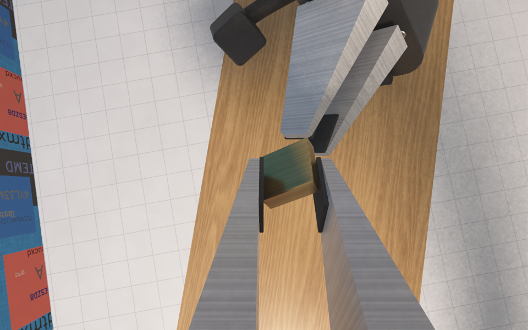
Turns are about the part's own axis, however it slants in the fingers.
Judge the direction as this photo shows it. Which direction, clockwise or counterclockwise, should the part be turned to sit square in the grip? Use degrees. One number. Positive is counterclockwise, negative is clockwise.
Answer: -31
